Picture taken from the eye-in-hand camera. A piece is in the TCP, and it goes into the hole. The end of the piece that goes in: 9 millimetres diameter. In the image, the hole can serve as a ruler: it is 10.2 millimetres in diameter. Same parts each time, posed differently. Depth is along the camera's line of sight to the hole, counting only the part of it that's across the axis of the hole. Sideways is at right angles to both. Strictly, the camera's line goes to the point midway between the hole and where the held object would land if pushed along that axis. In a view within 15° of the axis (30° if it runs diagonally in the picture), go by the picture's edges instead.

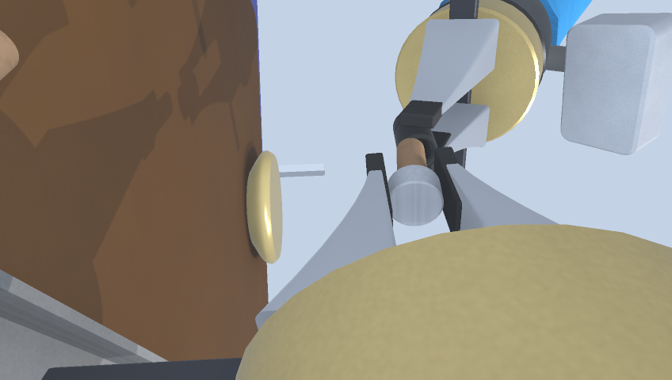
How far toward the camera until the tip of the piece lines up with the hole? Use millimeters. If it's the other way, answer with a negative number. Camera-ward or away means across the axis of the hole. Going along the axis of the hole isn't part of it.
-7.0
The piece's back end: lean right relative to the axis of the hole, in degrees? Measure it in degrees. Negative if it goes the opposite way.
-4.1

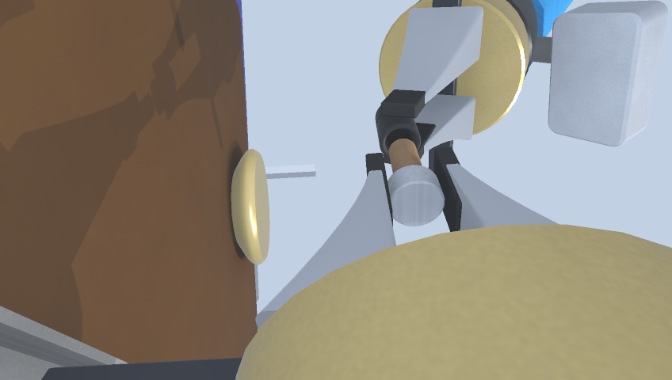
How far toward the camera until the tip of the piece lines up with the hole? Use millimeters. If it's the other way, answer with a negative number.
-0.3
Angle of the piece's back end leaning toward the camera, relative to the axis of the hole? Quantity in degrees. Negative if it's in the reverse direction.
0.0
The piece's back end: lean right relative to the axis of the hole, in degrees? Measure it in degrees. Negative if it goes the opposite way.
0.0

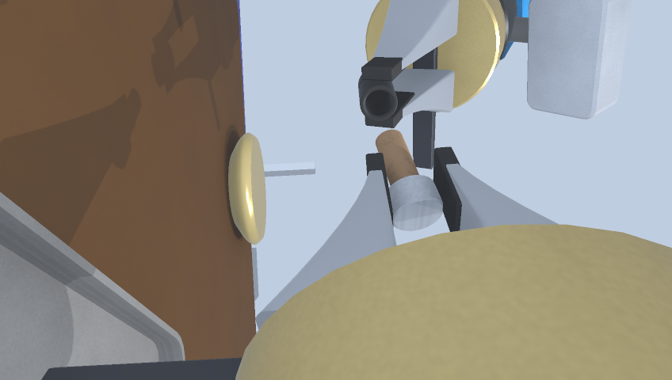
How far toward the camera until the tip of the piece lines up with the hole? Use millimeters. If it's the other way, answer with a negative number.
2.1
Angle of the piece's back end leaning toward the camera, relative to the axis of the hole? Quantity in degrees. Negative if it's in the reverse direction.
-18.7
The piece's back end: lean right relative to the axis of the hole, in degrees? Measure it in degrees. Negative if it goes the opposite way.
6.8

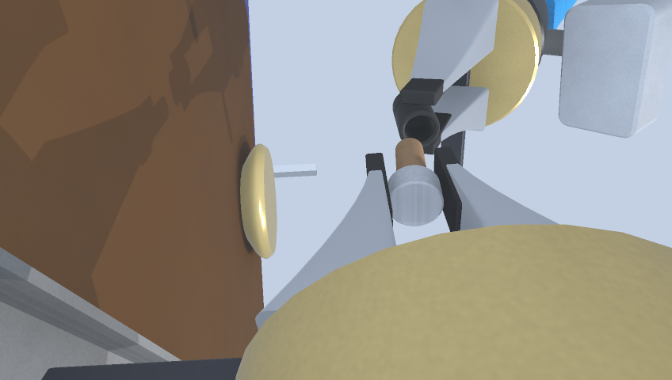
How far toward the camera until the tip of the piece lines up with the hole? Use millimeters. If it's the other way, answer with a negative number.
0.3
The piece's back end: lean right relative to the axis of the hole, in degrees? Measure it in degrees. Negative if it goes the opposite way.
-4.6

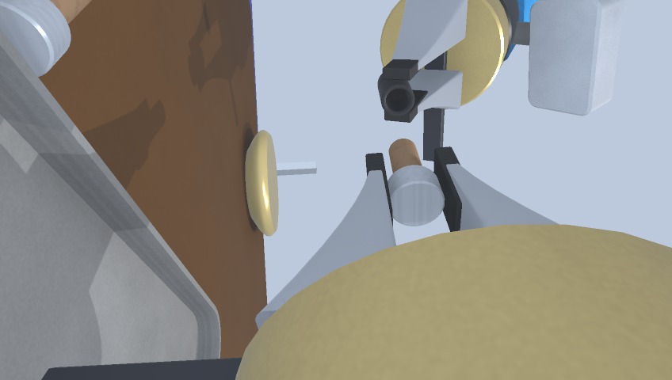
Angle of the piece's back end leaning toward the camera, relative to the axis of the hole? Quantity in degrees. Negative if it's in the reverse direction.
0.0
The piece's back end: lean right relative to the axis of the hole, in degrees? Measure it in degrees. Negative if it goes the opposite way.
0.0

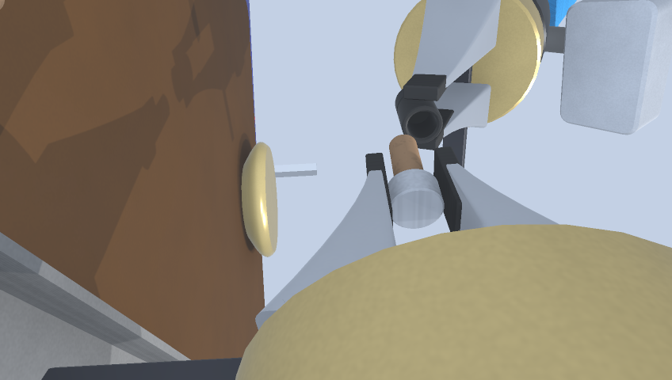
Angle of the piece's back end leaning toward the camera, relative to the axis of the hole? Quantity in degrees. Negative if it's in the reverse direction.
-6.1
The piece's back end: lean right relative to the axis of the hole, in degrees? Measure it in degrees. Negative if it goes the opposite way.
-2.1

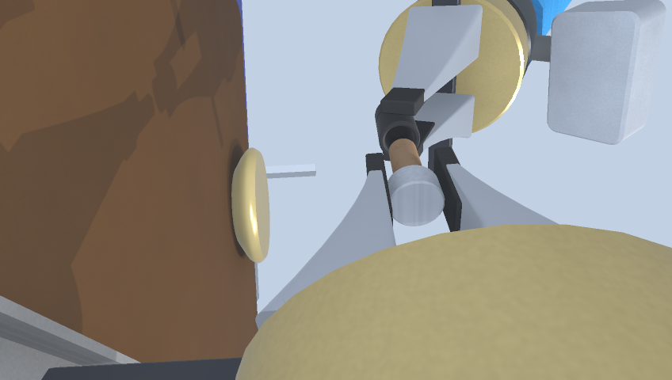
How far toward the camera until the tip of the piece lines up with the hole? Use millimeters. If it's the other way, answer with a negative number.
0.0
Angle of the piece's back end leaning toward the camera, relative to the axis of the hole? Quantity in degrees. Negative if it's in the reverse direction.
0.0
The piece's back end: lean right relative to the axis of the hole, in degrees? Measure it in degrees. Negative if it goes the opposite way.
0.0

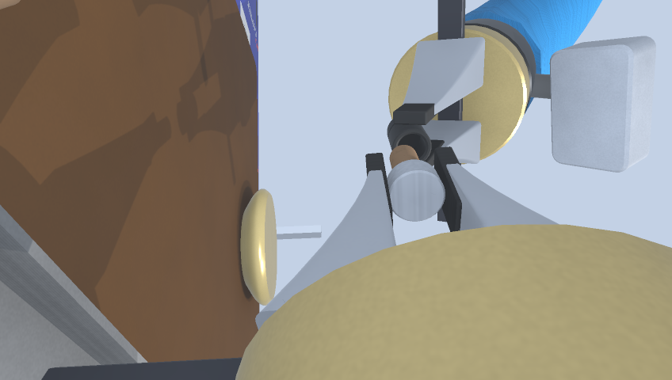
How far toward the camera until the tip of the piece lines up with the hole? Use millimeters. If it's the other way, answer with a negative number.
-2.5
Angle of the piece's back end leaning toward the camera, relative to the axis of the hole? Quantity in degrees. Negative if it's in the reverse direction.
0.1
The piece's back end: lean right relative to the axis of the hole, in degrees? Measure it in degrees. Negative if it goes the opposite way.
-0.3
